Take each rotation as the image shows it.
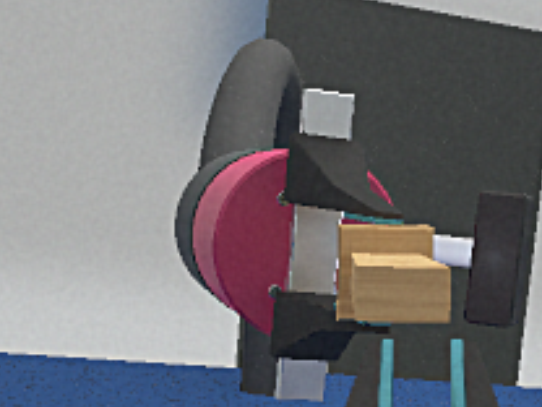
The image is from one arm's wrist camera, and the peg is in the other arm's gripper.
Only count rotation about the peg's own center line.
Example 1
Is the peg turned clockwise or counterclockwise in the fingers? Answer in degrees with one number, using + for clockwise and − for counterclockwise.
-4.8
